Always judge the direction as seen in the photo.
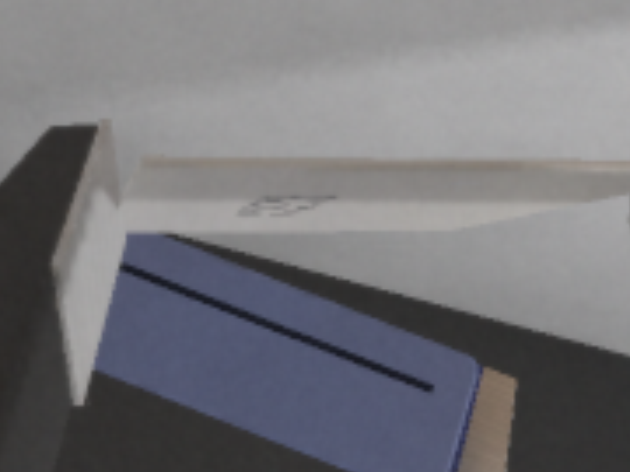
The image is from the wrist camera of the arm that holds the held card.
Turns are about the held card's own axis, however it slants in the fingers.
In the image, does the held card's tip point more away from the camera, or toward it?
Away

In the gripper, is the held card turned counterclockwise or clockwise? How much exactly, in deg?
Clockwise, 1 degree

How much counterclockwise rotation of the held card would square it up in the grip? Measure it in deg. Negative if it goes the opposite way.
1
